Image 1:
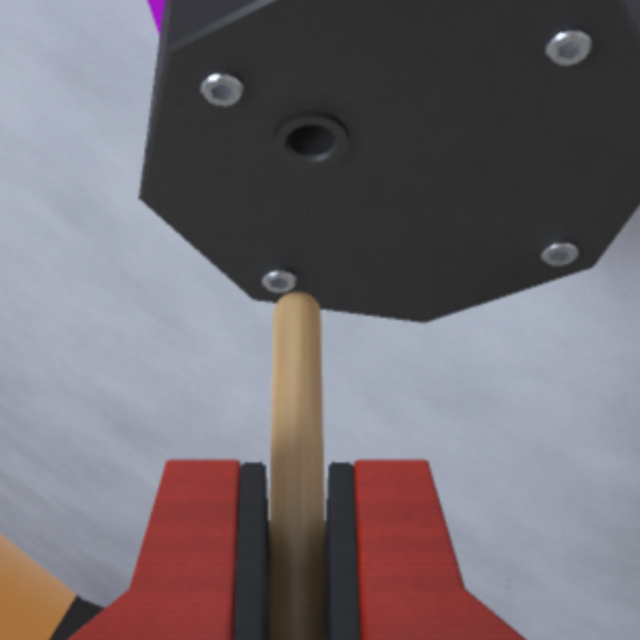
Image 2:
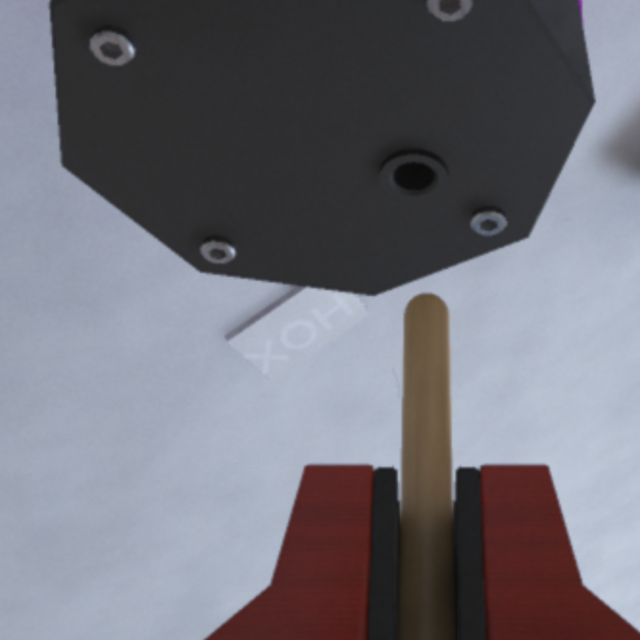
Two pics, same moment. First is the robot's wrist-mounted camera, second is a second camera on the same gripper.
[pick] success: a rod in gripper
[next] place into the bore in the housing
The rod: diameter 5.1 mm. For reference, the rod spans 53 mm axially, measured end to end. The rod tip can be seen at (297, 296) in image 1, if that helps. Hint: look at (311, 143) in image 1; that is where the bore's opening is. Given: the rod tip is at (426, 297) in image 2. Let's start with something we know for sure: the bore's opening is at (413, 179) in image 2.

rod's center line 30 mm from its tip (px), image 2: (426, 557)
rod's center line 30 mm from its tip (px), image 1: (297, 572)
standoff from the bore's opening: 20.6 mm
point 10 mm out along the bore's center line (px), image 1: (312, 207)
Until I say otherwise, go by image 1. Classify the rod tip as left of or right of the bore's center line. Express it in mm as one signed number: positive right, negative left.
-1.7
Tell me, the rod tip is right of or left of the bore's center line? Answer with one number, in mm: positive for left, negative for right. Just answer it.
1.7
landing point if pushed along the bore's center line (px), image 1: (297, 156)
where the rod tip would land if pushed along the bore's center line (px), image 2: (426, 166)
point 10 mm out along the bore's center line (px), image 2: (413, 238)
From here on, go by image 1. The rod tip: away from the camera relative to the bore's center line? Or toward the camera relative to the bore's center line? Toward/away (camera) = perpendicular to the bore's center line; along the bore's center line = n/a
away
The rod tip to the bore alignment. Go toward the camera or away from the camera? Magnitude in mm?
toward, 2.3 mm
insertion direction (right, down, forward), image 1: [0.00, -0.76, 0.65]
